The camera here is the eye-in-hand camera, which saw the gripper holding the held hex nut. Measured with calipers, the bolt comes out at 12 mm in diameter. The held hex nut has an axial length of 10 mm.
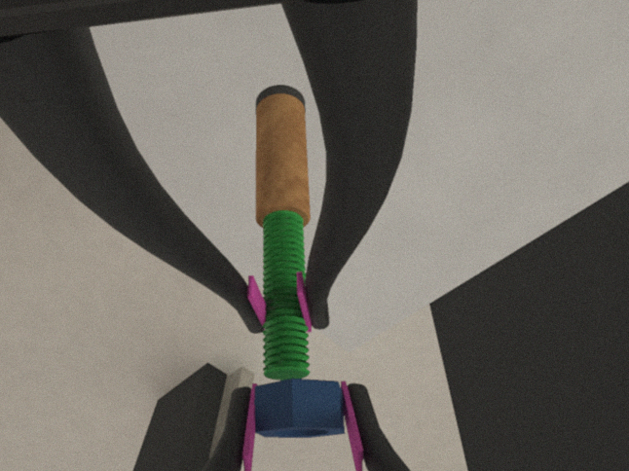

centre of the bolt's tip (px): (286, 375)
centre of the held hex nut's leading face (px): (299, 388)
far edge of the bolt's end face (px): (287, 380)
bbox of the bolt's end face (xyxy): [263, 369, 309, 380]
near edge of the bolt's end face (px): (286, 369)
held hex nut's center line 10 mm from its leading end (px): (301, 432)
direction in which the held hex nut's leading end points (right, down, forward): [-0.02, -0.91, 0.41]
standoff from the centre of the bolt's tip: 4.2 mm
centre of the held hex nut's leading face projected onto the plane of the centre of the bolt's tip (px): (299, 370)
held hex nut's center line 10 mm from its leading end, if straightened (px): (301, 432)
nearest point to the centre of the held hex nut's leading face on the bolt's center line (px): (287, 392)
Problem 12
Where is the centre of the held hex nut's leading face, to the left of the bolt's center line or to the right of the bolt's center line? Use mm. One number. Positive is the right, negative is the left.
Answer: 3.1
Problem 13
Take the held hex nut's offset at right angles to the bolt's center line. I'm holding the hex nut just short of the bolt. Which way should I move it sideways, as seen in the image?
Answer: Left.
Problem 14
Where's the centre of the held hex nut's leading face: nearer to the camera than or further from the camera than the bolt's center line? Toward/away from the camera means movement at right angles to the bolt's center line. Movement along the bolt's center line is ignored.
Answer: nearer
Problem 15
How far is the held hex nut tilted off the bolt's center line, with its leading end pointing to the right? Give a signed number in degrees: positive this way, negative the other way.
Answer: 0
